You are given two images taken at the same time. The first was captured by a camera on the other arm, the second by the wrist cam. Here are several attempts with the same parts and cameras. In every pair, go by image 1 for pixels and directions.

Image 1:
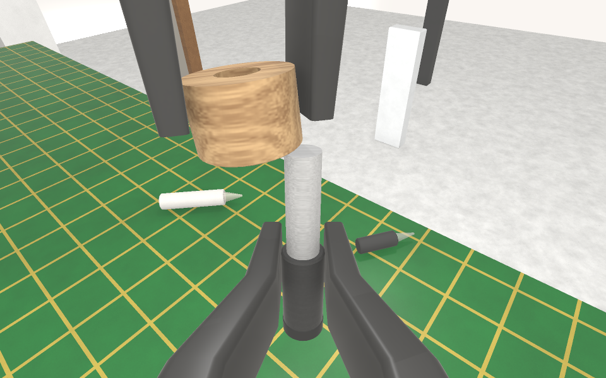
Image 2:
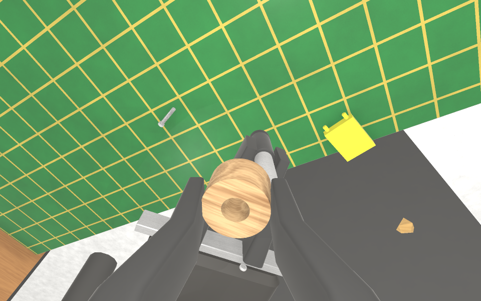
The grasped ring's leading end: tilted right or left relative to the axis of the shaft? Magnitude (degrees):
Right, 6°

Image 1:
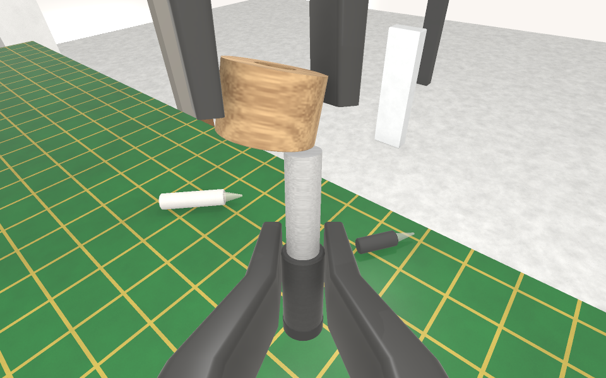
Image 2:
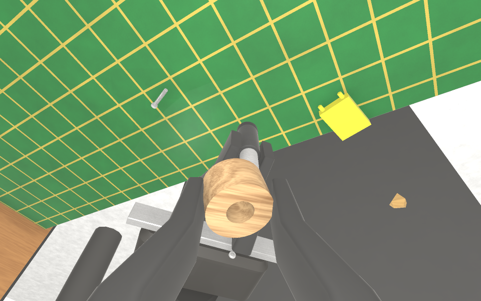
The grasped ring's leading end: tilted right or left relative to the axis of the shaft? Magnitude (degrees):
Left, 10°
